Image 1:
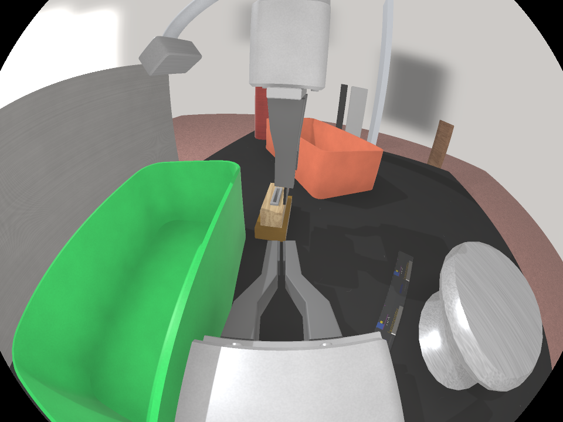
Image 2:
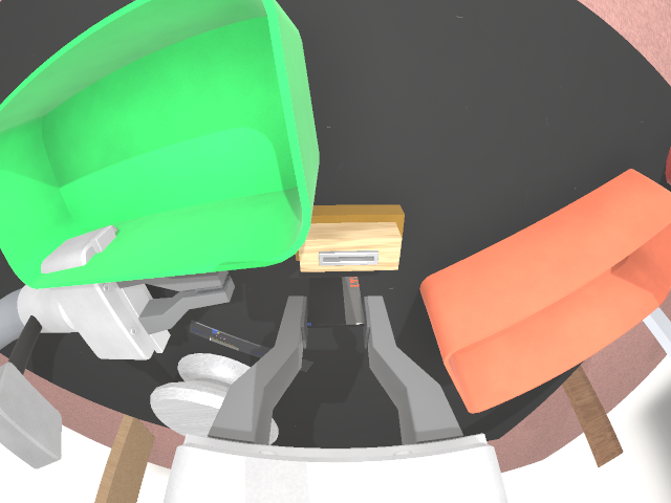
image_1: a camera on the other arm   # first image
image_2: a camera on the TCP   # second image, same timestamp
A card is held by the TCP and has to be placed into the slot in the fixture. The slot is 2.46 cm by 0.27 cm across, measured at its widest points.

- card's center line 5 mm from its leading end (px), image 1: (286, 192)
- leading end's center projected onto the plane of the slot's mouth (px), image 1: (285, 200)
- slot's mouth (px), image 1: (276, 194)
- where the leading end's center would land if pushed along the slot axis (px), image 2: (333, 275)
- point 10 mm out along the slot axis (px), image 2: (349, 272)
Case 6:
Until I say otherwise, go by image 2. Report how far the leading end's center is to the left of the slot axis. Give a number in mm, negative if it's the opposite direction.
8
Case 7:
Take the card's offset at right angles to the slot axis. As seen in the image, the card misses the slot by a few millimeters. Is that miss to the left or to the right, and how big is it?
To the left, 8 mm
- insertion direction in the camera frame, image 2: [-0.01, -0.55, 0.83]
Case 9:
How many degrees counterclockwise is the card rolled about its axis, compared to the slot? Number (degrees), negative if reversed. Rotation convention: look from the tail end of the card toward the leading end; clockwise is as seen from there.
-1
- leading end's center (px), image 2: (333, 278)
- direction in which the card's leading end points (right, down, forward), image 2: [-0.04, -0.55, 0.83]
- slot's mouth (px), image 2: (348, 259)
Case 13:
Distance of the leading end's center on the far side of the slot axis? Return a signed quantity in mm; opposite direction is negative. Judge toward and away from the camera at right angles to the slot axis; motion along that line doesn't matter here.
9
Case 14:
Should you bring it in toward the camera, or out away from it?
In toward the camera
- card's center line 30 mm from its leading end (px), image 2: (335, 322)
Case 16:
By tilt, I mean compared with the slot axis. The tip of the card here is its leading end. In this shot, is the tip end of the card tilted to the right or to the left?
It's tilted to the left.
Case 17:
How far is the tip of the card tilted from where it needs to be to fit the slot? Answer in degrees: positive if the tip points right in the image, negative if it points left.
-2°
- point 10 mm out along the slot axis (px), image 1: (277, 185)
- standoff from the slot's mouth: 3 mm
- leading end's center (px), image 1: (286, 197)
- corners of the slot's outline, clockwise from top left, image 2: (323, 257), (373, 256), (373, 261), (323, 262)
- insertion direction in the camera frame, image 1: [-0.05, 0.80, 0.60]
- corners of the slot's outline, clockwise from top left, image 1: (277, 187), (280, 188), (276, 202), (273, 201)
